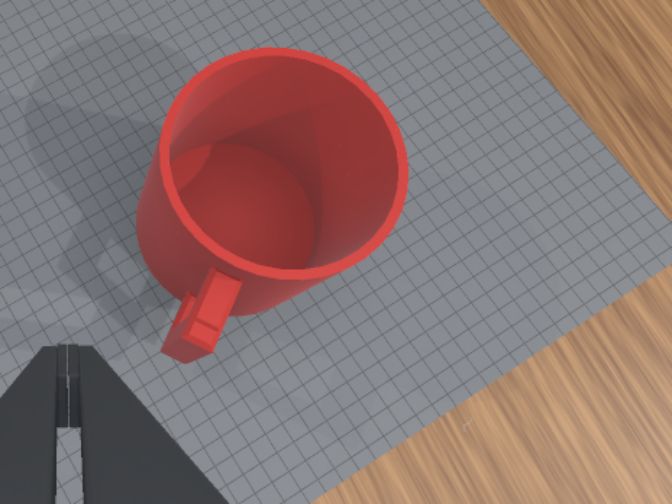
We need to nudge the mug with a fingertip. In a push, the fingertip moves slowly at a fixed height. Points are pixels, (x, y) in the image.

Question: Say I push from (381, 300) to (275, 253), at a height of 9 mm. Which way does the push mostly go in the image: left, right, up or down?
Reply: left

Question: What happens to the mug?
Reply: It slides along with almost no turn.
